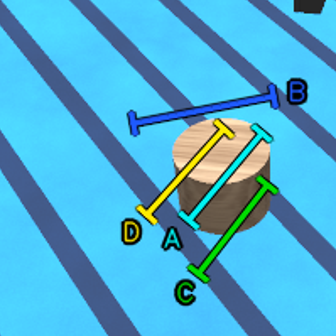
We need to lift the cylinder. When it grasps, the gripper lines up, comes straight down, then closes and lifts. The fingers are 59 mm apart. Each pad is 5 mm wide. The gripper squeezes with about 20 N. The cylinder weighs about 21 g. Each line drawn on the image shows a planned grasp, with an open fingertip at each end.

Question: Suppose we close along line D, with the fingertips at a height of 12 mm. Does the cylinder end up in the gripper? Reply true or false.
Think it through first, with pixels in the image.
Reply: Open fingertips: (146, 214) and (223, 128)
Way in: clear.
The fingers overlap it by 18 mm from their tips.
They meet a corner or a slope.
That's too steep for friction to hold.
Answer: false
